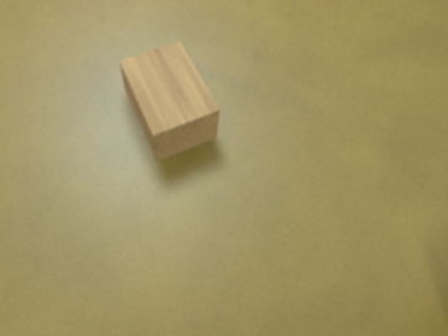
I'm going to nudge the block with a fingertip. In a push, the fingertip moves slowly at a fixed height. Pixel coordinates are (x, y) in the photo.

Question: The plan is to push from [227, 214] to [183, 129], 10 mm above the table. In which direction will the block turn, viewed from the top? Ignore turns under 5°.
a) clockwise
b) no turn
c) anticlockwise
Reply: b
